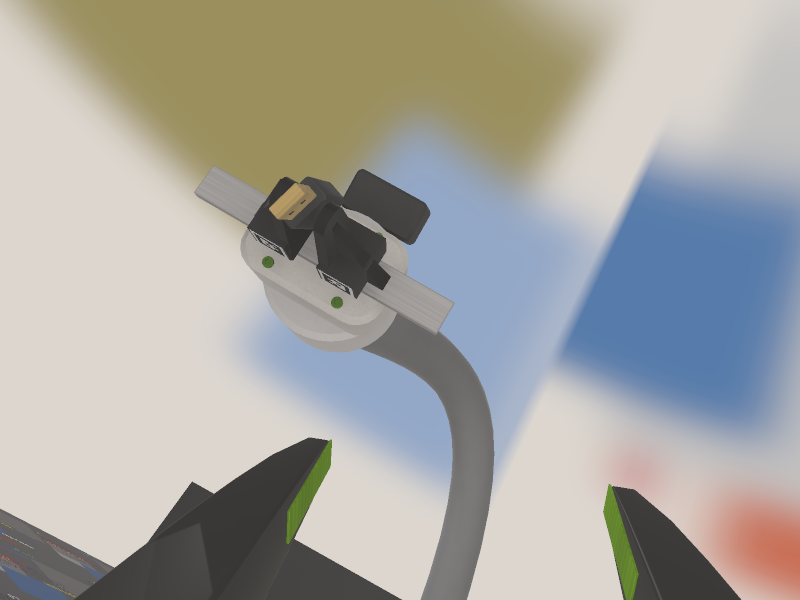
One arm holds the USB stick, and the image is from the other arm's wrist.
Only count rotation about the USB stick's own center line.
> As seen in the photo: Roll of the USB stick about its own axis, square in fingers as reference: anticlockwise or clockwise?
clockwise
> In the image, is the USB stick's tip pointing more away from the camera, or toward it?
toward
